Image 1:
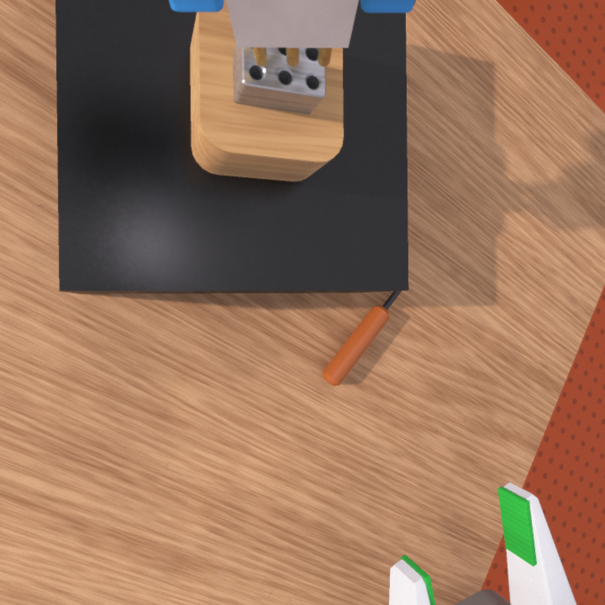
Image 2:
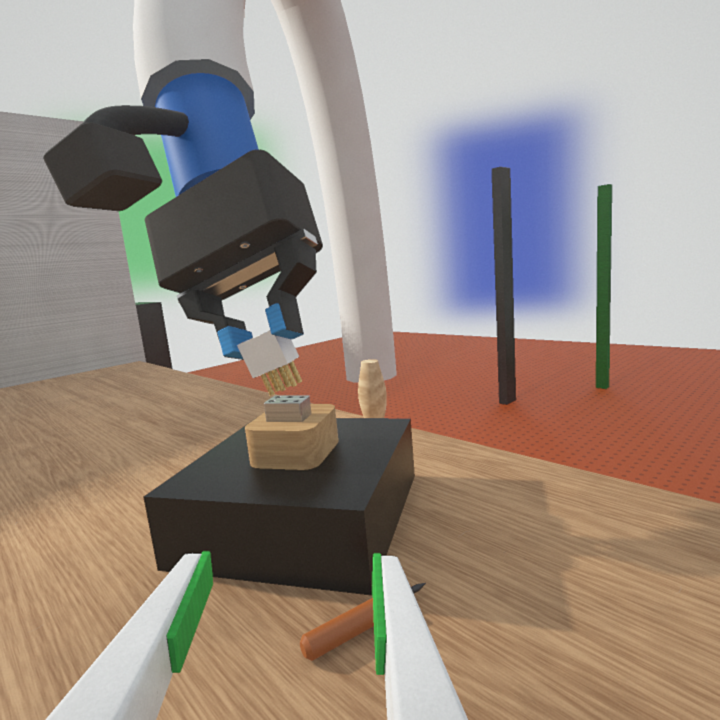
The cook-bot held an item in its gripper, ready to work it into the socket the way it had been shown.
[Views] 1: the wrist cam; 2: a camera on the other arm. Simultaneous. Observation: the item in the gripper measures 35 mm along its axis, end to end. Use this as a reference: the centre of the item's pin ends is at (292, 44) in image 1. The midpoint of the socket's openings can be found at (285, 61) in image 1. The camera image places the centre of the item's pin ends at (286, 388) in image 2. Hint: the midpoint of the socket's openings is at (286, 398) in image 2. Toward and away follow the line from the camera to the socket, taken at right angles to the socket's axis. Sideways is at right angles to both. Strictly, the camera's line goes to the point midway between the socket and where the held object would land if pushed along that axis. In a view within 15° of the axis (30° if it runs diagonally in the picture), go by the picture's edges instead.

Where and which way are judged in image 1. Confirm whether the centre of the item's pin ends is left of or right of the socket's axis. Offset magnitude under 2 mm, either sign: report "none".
none

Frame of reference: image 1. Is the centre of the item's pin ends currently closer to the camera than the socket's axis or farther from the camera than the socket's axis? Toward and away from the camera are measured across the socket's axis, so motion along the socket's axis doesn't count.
Farther

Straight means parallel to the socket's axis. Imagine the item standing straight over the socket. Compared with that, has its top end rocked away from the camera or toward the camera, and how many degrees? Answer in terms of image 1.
Toward the camera, 11 degrees.

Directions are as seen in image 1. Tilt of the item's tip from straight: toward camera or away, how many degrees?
Away, 11°

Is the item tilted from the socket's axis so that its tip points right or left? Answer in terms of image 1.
Right

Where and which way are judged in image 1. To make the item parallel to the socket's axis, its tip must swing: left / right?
Left
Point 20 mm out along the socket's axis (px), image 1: (313, 16)
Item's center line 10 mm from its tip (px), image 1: (292, 20)
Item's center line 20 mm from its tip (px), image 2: (272, 358)
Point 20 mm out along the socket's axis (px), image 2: (282, 366)
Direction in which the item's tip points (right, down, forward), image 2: [0.41, 0.91, 0.11]
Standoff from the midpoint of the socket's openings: 6.2 mm
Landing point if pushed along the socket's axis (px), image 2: (287, 398)
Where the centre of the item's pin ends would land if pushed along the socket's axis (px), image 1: (285, 57)

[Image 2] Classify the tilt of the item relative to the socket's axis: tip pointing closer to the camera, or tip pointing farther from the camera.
Closer

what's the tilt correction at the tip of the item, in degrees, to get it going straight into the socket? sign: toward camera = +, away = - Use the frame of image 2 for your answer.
-8°

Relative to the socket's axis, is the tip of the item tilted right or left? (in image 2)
Right

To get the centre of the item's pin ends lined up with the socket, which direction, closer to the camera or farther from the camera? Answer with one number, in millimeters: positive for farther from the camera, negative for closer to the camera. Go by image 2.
-1.1
